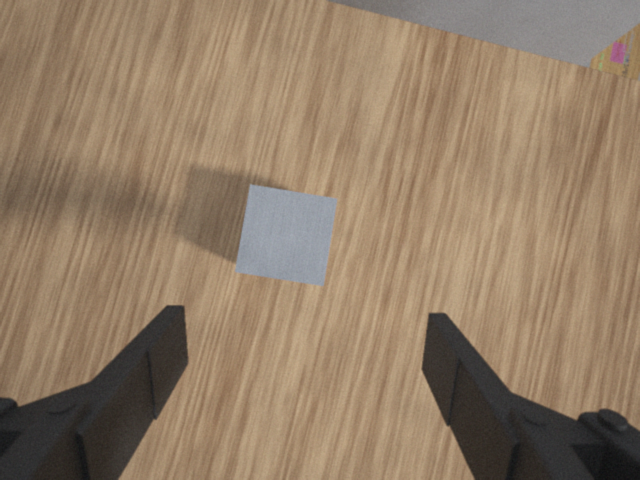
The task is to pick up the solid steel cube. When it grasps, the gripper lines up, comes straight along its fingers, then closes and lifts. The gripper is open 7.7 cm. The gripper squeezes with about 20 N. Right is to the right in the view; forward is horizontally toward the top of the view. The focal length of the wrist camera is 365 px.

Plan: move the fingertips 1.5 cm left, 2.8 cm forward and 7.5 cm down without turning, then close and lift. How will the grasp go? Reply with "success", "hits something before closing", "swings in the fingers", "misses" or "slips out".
misses

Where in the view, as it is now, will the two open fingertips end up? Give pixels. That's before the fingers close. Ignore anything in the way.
[207, 255] and [352, 259]

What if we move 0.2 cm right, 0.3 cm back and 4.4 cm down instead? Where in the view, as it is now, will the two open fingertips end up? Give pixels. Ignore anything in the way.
[225, 321] and [399, 326]

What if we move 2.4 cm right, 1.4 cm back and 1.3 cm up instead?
[253, 393] and [520, 400]

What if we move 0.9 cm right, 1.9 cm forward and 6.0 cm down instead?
[249, 271] and [406, 276]

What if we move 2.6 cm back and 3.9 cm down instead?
[217, 380] and [397, 384]

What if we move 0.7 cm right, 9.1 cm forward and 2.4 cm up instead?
[190, 13] and [468, 25]

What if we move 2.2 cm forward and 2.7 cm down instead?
[211, 266] and [403, 272]

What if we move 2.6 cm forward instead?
[188, 253] and [423, 260]

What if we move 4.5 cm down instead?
[221, 315] and [394, 320]
